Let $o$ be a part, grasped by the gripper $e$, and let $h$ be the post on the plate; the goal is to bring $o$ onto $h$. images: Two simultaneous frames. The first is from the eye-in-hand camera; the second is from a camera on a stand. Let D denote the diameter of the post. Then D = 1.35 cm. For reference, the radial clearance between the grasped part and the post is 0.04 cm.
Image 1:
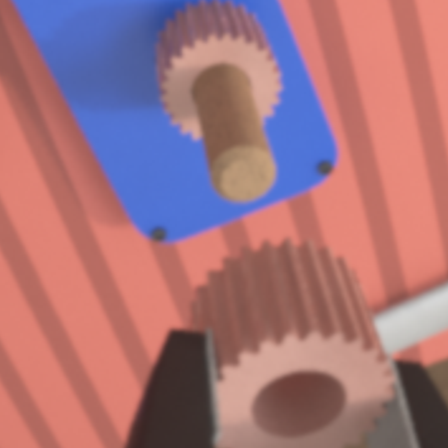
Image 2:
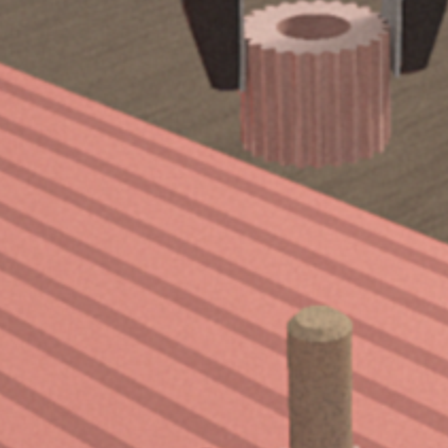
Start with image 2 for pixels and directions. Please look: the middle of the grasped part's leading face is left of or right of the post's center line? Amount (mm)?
0 mm
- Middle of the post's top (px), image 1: (244, 180)
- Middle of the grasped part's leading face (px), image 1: (276, 308)
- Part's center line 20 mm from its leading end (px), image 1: (296, 391)
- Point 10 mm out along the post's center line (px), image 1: (251, 207)
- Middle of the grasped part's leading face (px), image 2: (315, 137)
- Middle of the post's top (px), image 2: (318, 316)
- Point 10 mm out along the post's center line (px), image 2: (318, 273)
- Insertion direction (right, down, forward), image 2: [0.01, 0.89, 0.47]
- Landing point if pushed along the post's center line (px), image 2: (318, 316)
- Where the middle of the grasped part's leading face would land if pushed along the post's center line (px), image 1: (244, 180)
